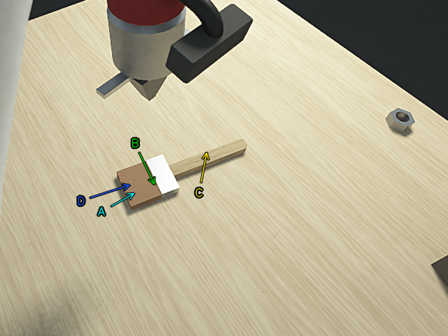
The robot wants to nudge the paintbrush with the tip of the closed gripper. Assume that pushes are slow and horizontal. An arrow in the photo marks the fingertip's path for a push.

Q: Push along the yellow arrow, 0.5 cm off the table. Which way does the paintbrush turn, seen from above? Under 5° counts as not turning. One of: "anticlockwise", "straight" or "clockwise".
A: anticlockwise
